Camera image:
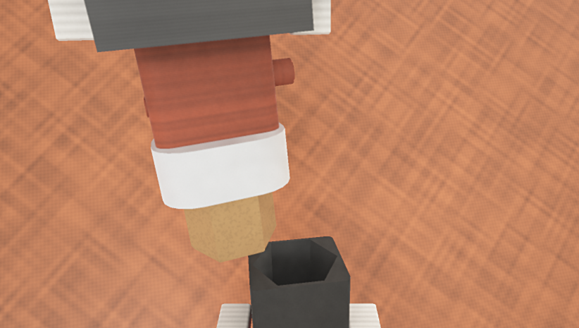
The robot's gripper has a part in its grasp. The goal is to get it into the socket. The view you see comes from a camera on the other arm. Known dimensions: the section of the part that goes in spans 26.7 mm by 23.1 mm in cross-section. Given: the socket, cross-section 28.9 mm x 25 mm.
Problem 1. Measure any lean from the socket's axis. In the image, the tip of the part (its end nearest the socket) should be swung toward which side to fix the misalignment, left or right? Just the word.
left
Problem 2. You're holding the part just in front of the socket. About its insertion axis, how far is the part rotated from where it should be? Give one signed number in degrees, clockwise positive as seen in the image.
-10°
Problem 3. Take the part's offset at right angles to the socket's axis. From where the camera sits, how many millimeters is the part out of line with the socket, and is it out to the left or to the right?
18.8 mm, to the left
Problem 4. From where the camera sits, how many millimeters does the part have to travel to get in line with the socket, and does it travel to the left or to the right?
18.8 mm, to the right
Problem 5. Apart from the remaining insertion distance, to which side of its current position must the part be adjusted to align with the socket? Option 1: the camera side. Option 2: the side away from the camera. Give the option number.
2
